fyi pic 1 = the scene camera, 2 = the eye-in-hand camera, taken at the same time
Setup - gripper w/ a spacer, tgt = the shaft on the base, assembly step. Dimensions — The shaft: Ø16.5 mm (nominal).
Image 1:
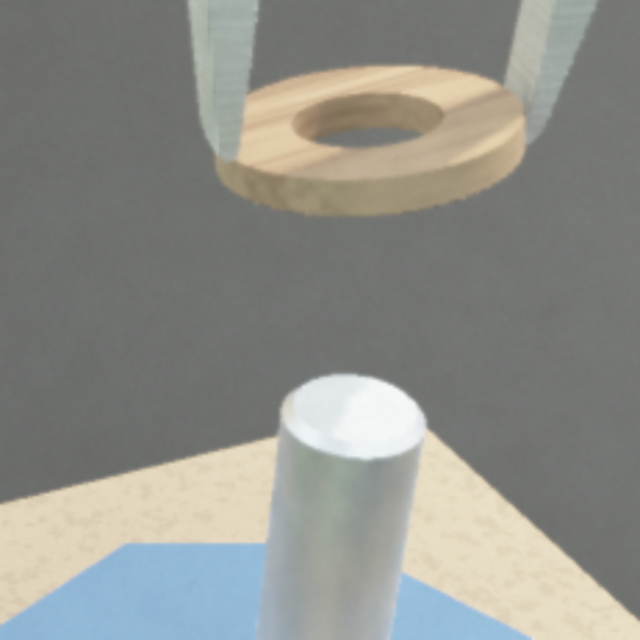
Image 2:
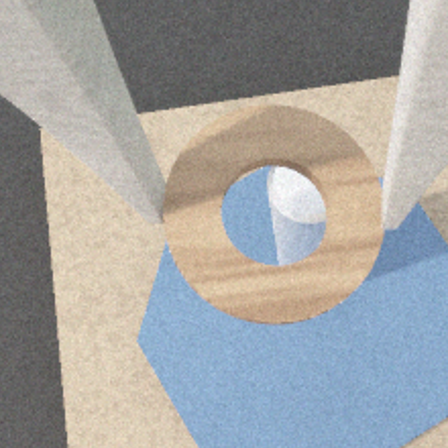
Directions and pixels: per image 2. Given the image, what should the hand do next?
Swing the spacer's rear end 7° left and 8° to the far side, pivoting on its leading end. Move the spacer 6.7 mm right and 15.4 mm to the far side. Then push it straight on.
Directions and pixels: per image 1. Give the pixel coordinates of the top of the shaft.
(355, 407)
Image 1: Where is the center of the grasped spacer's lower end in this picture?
(369, 155)
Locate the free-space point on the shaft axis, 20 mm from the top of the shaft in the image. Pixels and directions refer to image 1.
(377, 249)
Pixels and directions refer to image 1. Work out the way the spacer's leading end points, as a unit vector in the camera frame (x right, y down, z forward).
[0.08, 0.83, 0.56]
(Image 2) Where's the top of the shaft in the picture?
(309, 180)
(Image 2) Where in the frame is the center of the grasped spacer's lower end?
(274, 217)
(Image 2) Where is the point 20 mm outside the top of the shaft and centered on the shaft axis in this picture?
(308, 134)
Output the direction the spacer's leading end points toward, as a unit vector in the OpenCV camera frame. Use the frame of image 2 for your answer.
[-0.15, 0.13, 0.98]
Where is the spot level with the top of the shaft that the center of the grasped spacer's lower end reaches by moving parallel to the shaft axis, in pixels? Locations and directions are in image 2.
(280, 259)
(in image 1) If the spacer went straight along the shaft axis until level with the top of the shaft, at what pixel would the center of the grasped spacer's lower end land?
(345, 332)
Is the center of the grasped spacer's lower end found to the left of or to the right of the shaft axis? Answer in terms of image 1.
Left
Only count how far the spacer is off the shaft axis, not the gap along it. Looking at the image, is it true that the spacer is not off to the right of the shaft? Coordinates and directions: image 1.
Yes
